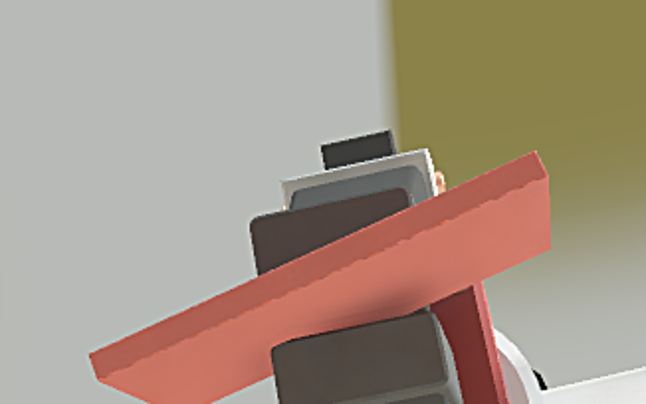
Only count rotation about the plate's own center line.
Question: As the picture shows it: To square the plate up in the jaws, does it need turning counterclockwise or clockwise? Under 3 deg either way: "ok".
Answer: Clockwise
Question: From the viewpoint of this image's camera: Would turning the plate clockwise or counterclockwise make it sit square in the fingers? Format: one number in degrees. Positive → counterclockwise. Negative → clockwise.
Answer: -13
